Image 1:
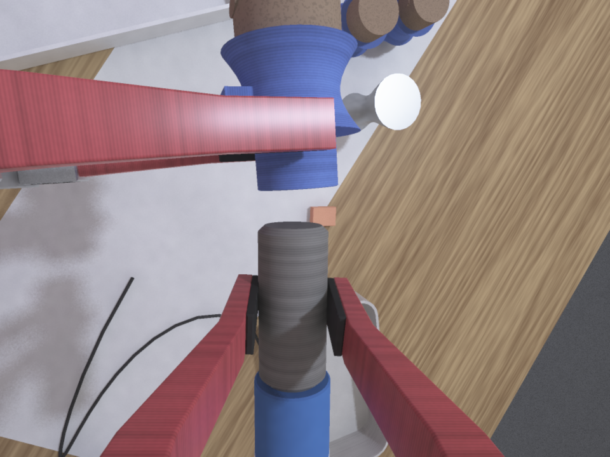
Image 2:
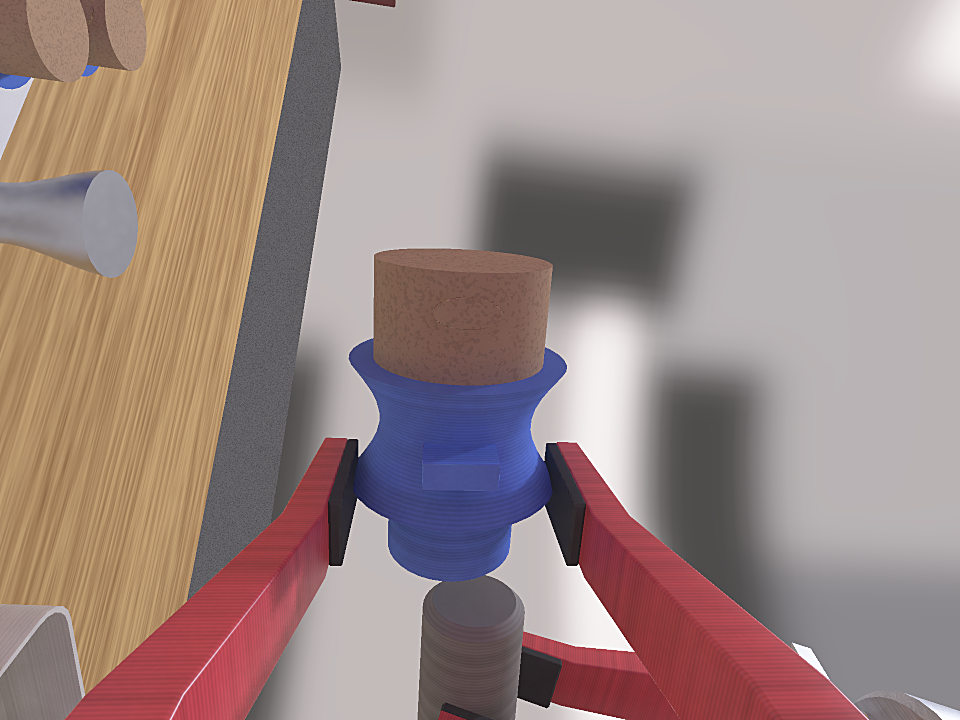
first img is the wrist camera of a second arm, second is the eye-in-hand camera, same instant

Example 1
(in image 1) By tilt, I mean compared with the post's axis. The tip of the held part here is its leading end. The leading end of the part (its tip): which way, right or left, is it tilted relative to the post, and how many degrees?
Right, 4°
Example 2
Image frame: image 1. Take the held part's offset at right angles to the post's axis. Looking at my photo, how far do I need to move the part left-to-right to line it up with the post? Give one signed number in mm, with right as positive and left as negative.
-1.5 mm
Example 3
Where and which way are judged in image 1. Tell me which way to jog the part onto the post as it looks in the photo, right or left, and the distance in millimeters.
Left, 1.5 millimeters
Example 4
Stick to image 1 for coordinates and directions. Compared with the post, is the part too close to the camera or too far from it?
Too far
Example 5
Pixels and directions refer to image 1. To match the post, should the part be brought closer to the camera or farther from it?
Closer
